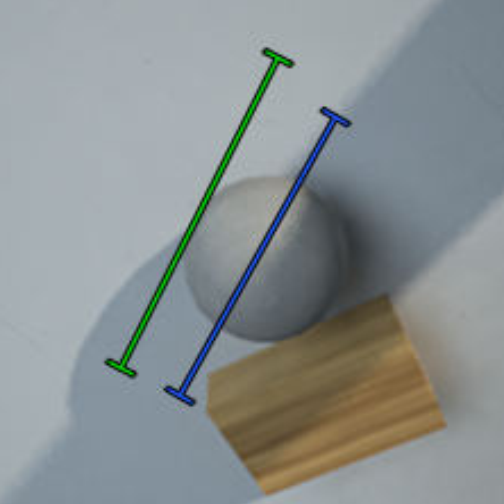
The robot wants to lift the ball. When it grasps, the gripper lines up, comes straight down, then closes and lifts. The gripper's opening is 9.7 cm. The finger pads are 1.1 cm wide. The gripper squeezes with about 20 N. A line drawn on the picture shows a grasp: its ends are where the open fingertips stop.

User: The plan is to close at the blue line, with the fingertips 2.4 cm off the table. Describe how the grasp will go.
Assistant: It's held firmly, and lifts cleanly.
